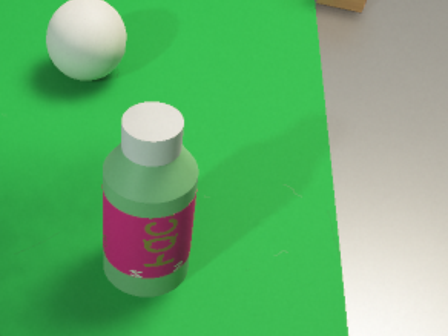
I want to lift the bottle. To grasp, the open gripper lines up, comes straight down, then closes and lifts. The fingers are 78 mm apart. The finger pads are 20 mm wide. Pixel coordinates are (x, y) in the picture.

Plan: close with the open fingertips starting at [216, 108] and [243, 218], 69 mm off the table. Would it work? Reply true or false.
false
